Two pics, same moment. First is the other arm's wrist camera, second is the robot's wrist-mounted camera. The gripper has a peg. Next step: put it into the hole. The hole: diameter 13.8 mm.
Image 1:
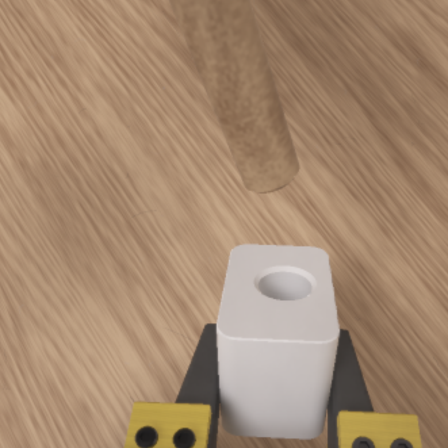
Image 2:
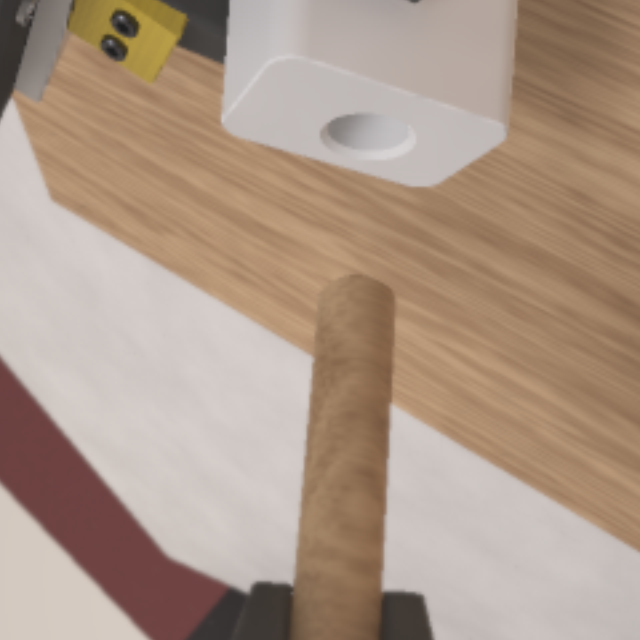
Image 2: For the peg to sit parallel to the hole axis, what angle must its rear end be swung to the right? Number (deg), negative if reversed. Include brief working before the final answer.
Tip at [357, 296]
50 mm back along its center line: [337, 584]
If it were straight, that would be at [335, 605]
The difference has a component of 0.8 px to the right
At about 6.62 px/mm, that's 0.8 / 6.62 = 0.1 mm
Its rear end leans asin(0.1 / 50) = 0° that way
So: 0
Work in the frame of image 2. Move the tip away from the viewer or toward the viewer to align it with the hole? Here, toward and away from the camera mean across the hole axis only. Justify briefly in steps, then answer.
Image 2: tip at [357, 296], hole at [367, 138]
Image 1: tip at [273, 179], hole at [285, 282]
Let g be the gap along the axis, d the offset away from image 2's camera, and s the offset to the right in image 2
s ≈ 0.1 mm
In image 2 it looks 23.0 mm out along the axis: 0.9 g + 0.43 d = 23.0
In image 1 it looks -4.0 mm across the axis (right is positive): 0.88 d - 0.48 s = -4.0
Solving: g = 27.7 mm, d = -4.5 mm
So: away
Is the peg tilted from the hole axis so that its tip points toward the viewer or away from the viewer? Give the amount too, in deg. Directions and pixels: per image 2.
22 degrees away
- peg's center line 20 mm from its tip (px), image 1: [240, 87]
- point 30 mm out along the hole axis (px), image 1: [292, 165]
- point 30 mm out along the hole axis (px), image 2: [355, 318]
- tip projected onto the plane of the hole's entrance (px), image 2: [369, 124]
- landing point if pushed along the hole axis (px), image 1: [269, 285]
